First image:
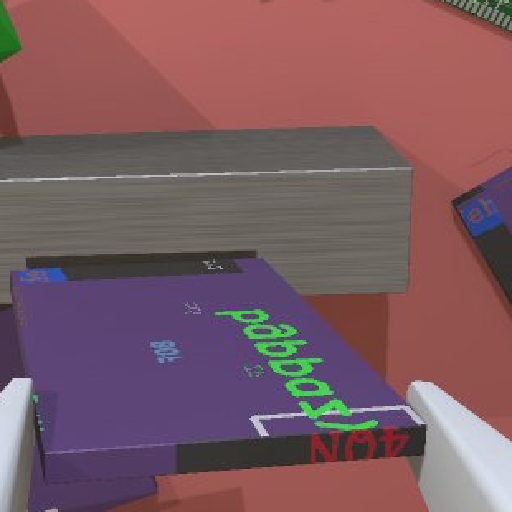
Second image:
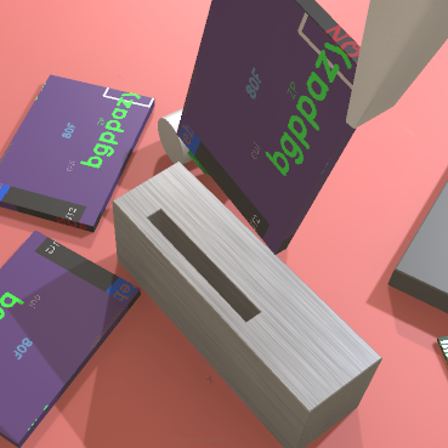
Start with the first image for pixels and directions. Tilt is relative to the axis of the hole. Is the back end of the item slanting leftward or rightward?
It slants rightward.
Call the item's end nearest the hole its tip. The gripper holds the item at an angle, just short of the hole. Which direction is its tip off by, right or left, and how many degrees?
Left, 9 degrees
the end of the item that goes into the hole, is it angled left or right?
left
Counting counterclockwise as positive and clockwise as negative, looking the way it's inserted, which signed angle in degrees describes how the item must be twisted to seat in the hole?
2°
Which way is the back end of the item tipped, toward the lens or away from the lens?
Toward the lens
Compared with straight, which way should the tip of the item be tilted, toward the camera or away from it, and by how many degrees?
Toward the camera, 4°
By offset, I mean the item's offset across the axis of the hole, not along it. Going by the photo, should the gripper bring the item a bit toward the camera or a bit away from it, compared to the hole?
A bit away from the camera, 12.1 mm.
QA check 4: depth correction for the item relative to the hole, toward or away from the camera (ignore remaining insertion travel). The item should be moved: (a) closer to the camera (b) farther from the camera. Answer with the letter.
b
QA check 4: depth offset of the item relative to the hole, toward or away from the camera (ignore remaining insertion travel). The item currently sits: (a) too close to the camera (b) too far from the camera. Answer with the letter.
a
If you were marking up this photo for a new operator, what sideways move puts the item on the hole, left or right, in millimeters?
Right, 0.9 mm
